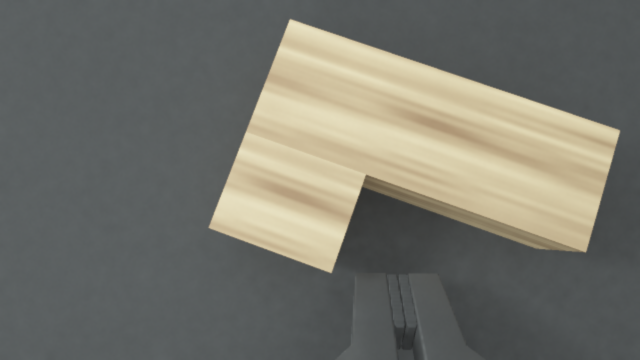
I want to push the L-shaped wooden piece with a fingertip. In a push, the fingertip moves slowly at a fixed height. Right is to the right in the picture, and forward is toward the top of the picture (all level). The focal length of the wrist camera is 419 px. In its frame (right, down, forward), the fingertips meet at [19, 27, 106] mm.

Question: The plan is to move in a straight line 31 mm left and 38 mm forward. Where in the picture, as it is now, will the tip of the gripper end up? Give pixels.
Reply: [275, 139]

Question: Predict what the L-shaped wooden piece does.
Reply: It slides, and turns clockwise by about 45° (seen from above).
